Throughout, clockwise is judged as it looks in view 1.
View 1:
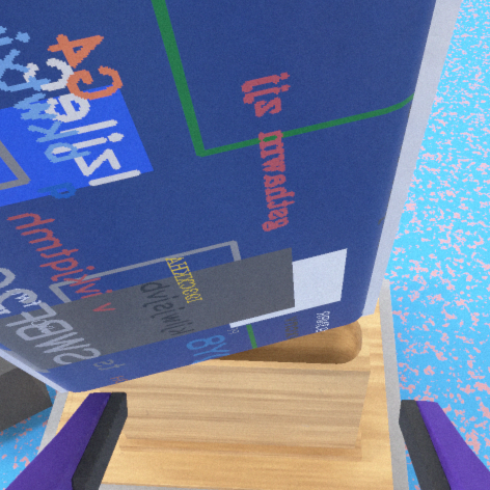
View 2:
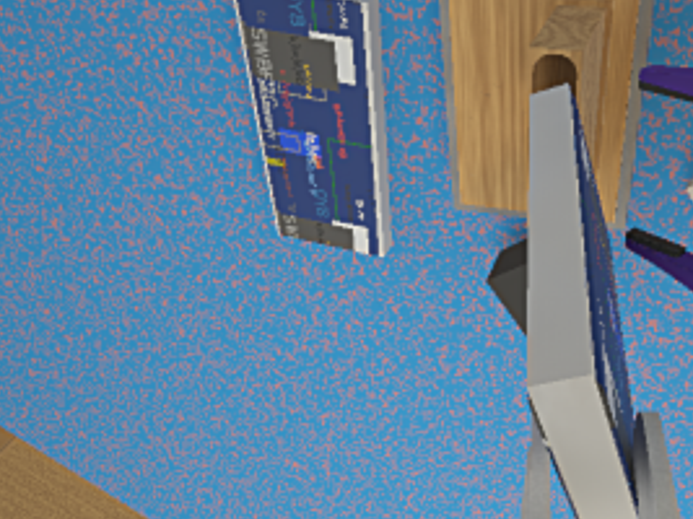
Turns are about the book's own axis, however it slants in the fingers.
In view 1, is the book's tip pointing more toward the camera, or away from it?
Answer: away
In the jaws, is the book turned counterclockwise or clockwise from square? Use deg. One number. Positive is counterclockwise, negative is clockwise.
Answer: +17
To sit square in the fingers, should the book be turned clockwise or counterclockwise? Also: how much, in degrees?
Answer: clockwise, 17°
